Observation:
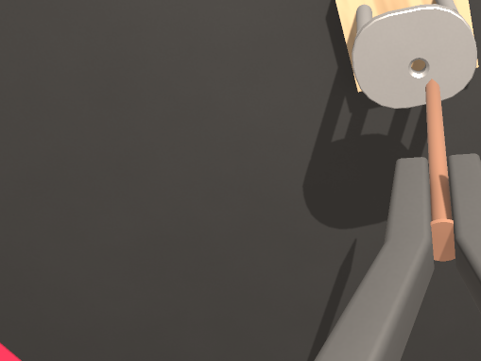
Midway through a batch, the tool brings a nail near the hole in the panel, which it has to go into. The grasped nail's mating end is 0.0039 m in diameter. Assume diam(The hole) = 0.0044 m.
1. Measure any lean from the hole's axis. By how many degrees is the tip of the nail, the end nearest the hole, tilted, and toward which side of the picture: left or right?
4° to the right
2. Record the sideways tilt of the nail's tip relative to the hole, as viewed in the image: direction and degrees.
Right, 4°
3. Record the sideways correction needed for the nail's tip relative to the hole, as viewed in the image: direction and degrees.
Left, 4°
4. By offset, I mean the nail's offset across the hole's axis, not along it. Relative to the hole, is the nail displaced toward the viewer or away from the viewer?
Away from the viewer
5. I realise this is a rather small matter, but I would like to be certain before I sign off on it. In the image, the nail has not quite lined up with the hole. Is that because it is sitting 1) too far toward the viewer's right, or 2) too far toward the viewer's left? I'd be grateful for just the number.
1
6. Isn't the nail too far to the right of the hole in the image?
Yes
